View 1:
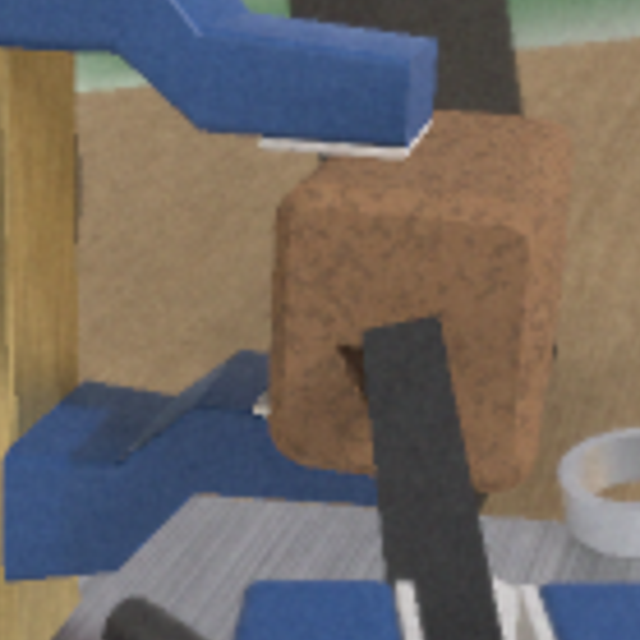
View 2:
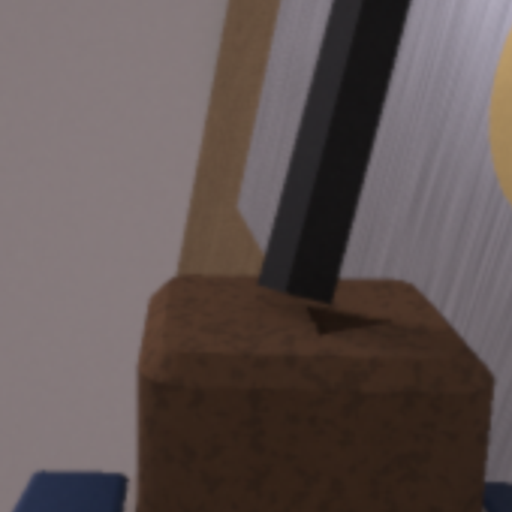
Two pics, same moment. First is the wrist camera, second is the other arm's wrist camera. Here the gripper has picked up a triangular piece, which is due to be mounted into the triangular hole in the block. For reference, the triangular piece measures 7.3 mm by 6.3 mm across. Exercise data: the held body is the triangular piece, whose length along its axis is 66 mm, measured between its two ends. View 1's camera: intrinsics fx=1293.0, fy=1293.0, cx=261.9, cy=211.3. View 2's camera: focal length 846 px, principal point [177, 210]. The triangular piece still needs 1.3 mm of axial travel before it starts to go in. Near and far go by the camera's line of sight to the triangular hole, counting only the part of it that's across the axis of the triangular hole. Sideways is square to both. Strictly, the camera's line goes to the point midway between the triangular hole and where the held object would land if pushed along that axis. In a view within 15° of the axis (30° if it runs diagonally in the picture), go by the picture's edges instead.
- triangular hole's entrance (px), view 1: [375, 373]
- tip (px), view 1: [404, 340]
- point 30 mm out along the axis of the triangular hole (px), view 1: [299, 516]
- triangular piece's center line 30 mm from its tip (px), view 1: [439, 575]
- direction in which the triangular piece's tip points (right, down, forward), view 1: [0.01, -0.47, 0.88]
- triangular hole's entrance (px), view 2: [339, 319]
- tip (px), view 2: [290, 294]
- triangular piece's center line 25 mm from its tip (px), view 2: [359, 35]
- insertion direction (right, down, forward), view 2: [-0.02, 0.98, 0.20]
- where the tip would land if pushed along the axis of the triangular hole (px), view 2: [290, 308]
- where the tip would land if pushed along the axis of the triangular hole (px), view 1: [406, 336]

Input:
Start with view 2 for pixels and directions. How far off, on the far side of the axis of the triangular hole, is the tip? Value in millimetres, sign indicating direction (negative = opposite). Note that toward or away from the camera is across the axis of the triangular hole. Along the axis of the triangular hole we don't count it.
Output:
2

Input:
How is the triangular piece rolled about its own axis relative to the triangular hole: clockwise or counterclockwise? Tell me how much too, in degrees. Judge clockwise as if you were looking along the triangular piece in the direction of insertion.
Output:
counterclockwise, 14 degrees

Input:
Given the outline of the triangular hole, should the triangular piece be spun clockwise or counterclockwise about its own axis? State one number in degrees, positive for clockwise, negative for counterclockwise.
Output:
14

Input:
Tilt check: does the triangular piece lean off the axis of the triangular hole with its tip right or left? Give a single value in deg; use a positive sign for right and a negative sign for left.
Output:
-12

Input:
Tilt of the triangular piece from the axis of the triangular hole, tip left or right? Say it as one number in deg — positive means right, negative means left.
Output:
-12

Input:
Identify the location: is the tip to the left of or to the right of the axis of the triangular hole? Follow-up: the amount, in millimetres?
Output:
left, 4 mm

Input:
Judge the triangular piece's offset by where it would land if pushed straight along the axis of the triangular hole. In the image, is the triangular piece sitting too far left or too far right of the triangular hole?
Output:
Left

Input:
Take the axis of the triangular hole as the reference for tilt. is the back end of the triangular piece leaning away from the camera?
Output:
yes
